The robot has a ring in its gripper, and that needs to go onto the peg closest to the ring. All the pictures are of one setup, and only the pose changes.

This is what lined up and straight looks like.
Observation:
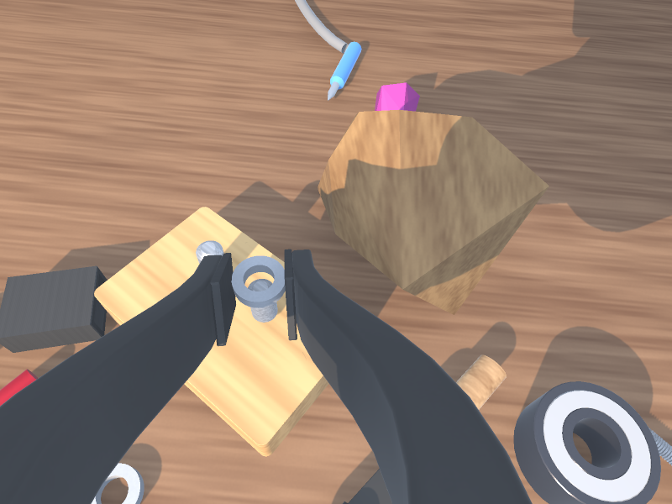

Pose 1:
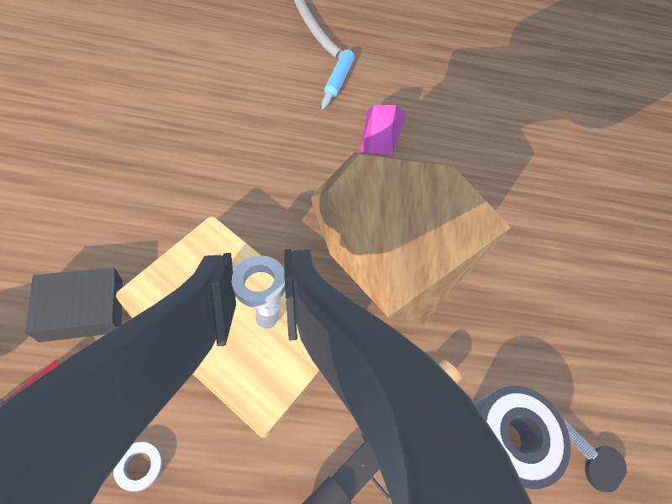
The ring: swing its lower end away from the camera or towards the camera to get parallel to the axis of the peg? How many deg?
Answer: away, 6°
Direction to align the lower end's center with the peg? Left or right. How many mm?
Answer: right, 2.6 mm

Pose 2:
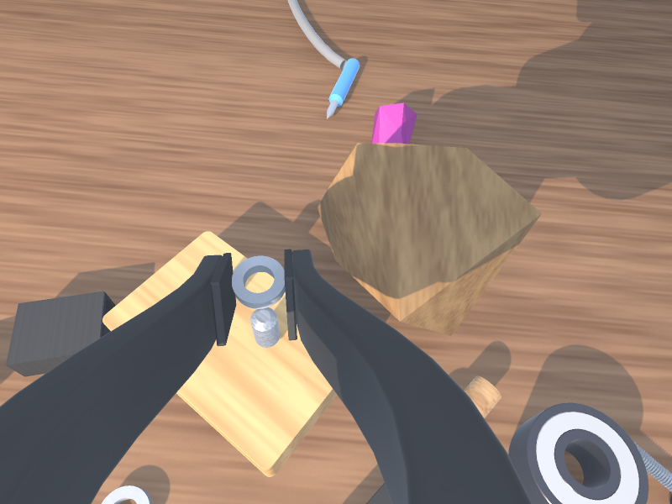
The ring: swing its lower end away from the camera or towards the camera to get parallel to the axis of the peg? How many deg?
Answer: towards, 2°
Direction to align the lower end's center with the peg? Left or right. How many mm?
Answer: left, 1.0 mm

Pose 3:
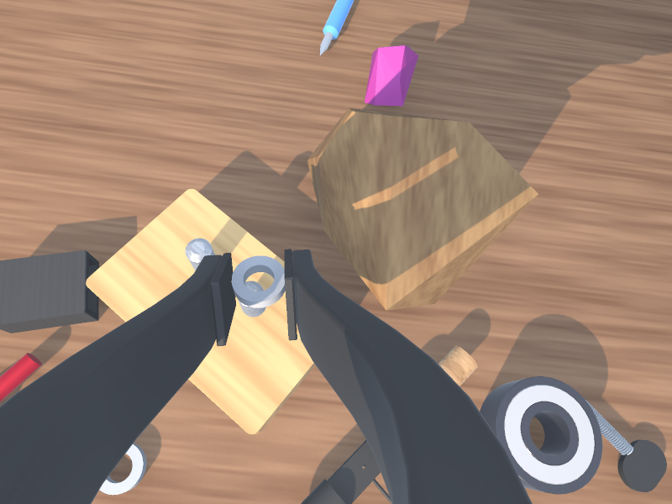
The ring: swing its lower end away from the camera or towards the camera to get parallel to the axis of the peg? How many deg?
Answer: away, 12°
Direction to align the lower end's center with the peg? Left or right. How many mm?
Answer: left, 3.5 mm

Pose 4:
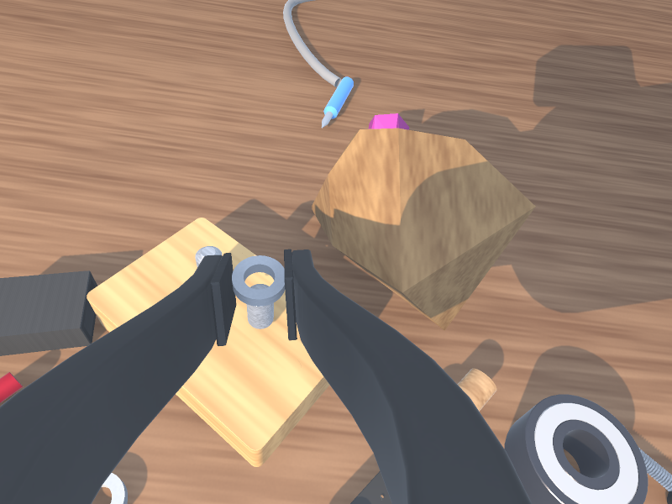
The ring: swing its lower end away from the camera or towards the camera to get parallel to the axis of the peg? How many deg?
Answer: towards, 1°
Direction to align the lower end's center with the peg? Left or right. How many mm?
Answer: 0.0 mm

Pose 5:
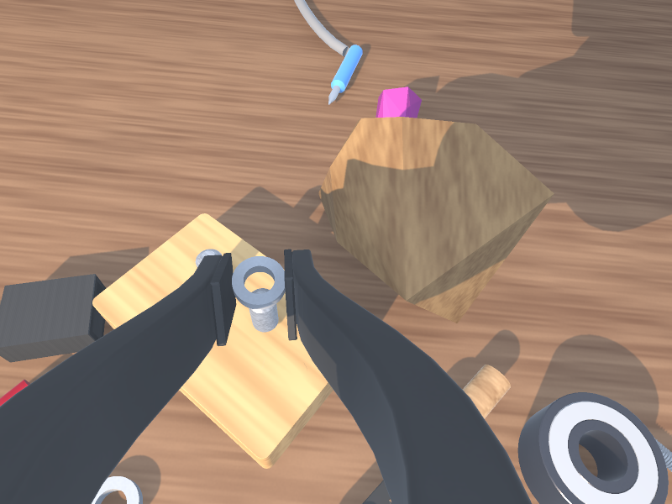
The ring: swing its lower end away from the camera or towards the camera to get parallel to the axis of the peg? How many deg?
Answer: towards, 6°
